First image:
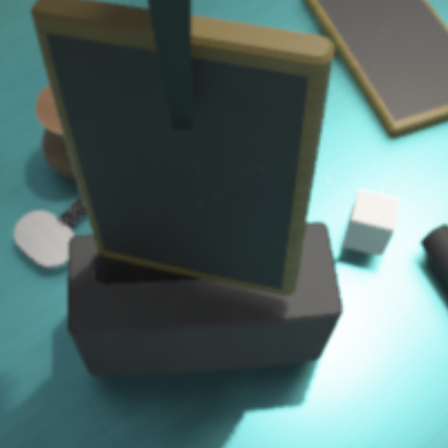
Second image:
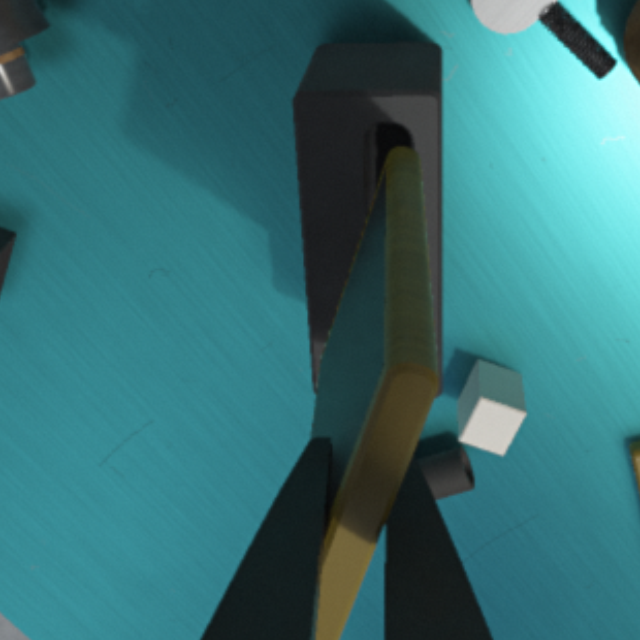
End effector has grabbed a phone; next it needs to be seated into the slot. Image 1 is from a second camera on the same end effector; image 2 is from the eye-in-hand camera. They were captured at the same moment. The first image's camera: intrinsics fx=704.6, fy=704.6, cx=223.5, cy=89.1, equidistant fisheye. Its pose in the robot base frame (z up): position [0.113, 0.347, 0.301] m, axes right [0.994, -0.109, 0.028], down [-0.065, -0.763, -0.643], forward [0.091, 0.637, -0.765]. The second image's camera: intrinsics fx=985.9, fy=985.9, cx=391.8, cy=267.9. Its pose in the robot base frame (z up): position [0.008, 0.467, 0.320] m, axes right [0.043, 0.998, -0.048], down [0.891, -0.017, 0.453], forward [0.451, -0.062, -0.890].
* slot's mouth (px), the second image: (391, 249)
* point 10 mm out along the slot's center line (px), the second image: (389, 267)

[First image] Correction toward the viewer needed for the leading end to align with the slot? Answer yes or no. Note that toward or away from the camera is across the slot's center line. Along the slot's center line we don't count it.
no
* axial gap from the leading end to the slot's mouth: 8.2 mm
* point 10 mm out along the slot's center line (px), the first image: (194, 249)
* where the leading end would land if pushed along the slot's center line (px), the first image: (195, 277)
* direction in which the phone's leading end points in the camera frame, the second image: [0.00, -0.42, 0.91]
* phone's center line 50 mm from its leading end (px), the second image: (363, 363)

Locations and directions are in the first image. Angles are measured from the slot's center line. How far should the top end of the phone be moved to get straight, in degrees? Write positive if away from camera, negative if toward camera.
-3°

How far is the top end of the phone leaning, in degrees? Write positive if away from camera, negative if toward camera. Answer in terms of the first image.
+3°
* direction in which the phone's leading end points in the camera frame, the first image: [0.01, 0.68, 0.74]
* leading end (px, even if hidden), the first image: (195, 266)

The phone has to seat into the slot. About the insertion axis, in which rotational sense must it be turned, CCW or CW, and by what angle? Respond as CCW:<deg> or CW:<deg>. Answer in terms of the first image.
CCW:19

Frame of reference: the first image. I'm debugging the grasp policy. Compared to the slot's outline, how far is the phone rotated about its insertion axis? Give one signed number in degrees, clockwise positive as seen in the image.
19°
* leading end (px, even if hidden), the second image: (368, 263)
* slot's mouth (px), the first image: (194, 262)

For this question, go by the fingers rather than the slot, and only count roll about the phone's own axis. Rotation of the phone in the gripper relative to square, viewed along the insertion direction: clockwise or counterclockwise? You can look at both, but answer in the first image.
Clockwise

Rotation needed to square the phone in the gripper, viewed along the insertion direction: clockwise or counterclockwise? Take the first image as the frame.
Counterclockwise
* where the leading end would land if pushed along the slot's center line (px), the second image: (370, 249)
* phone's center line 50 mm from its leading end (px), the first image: (187, 176)

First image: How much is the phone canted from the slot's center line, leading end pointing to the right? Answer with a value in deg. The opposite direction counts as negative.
2

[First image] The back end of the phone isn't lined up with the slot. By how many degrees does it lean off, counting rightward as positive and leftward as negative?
-2°

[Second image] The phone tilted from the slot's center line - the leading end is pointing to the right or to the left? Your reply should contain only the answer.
left

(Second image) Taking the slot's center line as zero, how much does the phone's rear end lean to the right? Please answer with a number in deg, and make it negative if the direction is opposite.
2
